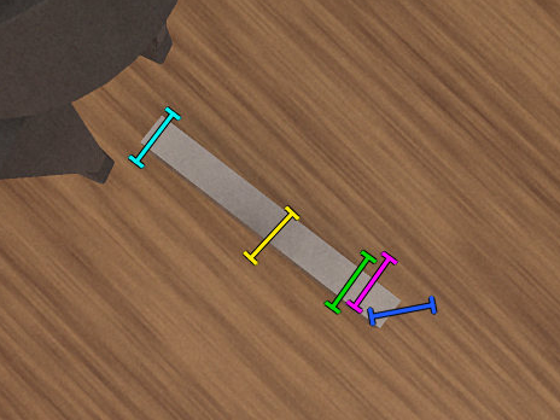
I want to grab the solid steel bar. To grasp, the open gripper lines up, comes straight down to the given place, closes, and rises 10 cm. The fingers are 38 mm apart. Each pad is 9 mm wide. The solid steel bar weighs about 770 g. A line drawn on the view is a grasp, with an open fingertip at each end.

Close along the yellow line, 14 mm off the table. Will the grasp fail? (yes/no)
no
